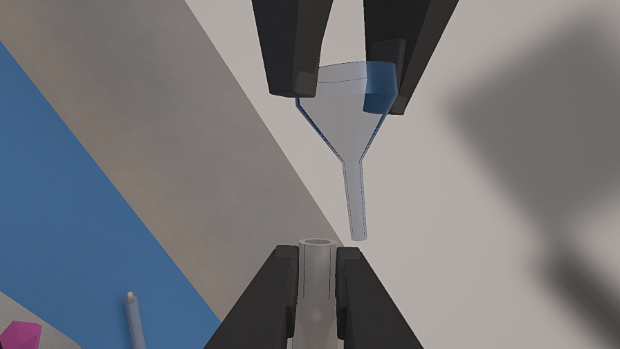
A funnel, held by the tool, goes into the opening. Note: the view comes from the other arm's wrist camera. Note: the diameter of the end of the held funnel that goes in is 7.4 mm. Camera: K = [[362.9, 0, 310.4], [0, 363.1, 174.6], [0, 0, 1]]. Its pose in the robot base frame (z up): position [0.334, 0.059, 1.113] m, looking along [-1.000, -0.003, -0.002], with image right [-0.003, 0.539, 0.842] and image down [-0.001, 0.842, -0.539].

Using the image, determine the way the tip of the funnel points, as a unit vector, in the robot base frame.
[-0.09, 0.89, -0.45]

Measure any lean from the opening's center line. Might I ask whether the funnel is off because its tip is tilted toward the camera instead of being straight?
No

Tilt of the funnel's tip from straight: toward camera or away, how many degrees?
Away, 5.9°

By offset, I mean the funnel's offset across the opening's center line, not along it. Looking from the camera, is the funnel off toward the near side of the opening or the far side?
Far side

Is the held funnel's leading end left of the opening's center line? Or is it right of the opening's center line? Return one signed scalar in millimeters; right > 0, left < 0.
15

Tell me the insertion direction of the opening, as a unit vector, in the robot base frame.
[0.00, 0.83, -0.56]

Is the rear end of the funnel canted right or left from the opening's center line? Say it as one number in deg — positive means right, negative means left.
-6.9

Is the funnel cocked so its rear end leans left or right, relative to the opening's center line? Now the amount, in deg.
6.9 deg left
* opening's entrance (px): (317, 241)
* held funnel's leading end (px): (359, 238)
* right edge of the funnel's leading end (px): (367, 238)
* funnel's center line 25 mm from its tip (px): (353, 173)
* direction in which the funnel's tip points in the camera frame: [0.10, 0.99, 0.09]
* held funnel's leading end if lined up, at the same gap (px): (317, 239)
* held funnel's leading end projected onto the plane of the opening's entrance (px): (359, 240)
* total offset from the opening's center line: 16 mm
